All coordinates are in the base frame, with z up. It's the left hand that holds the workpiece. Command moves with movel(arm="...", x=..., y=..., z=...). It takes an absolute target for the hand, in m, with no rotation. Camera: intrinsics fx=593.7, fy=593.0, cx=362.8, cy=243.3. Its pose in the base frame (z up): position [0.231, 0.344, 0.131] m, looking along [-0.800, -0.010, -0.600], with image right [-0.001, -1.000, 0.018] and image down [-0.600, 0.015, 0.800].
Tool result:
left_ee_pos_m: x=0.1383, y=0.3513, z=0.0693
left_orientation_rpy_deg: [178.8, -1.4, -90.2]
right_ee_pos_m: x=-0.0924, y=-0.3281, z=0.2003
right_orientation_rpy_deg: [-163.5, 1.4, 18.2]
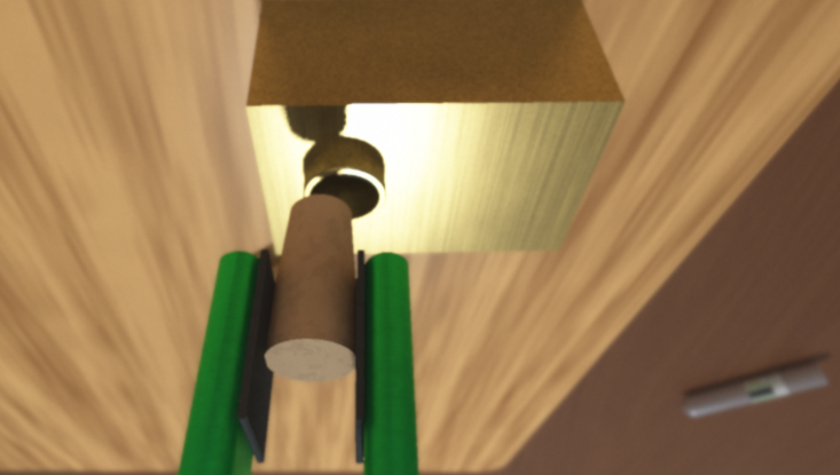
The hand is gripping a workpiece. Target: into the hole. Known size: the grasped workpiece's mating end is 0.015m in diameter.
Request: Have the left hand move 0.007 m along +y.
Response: movel(arm="left", x=0.1383, y=0.3583, z=0.0693)
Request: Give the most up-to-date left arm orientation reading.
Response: [178.8, -1.4, -90.2]
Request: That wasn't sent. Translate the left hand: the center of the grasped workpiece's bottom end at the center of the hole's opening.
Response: movel(arm="left", x=0.1333, y=0.3466, z=0.0602)
